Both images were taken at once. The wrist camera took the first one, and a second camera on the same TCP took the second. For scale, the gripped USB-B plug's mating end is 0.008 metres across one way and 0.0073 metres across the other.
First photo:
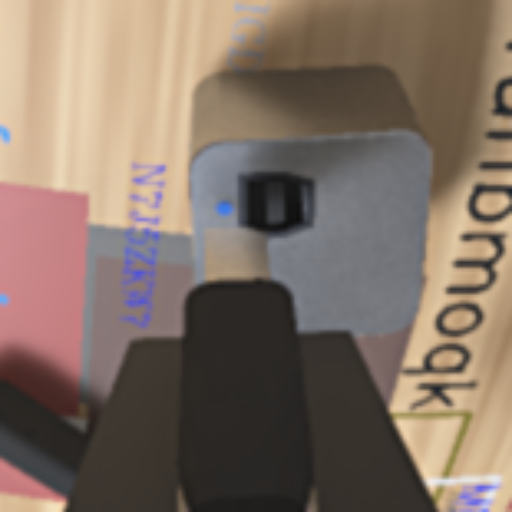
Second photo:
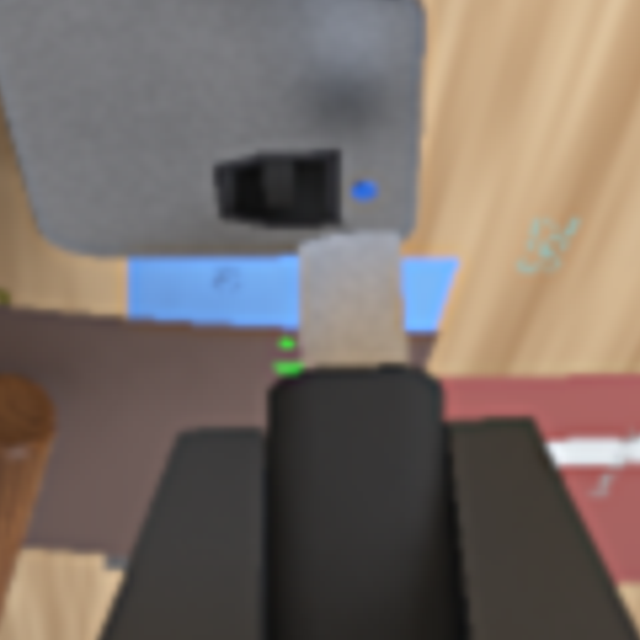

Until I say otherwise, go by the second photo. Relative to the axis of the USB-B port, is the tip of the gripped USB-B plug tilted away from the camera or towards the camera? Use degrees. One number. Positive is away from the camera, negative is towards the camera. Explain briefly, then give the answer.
Tip at [349, 260]
20 mm back along its center line: [359, 499]
If it were straight, that would be at [359, 499]
The difference has a component of 0.0 px towards the camera
At about 5.77 px/mm, that's 0.0 / 5.77 = 0.0 mm
Its tail end leans asin(0.0 / 20) = 0° that way
Answer: 0

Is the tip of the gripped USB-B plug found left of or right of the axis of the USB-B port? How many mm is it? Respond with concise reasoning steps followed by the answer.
Tip at [349, 260], USB-B port at [278, 191]
Gap along the axis ≈ 7.9 mm
Pushed straight in, it lands at [346, 177]
Its miss has a component of 68.3 px right
Scale that way ≈ 12.84 px/mm
Offset = 68.3 / 12.84 = 5.3 mm
Answer: 5.3 mm right

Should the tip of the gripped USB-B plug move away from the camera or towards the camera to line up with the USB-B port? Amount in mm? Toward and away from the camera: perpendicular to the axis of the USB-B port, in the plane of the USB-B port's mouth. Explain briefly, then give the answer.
The second photo: tip at [349, 260], USB-B port at [278, 191]
The first photo: tip at [236, 252], USB-B port at [276, 205]
Let g be the gap along the axis, d the offset away from the second photo's camera, and s the offset to the right in the second photo
s ≈ 5.3 mm
In the second photo it looks 5.3 mm out along the axis: 0.81 g + 0.59 d - 0.02 s = 5.3
In the first photo it looks 5.3 mm out along the axis: 0.55 g - 0.83 d - 0.09 s = 5.3
Solving: g = 7.9 mm, d = -1.7 mm
Answer: 1.7 mm away

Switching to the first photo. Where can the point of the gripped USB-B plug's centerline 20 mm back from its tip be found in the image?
[241, 360]

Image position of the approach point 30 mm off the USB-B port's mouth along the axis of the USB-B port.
[295, 360]

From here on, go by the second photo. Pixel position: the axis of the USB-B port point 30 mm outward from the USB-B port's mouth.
[279, 538]

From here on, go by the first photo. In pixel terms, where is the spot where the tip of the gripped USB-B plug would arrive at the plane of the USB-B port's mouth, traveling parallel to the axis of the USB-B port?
[235, 217]
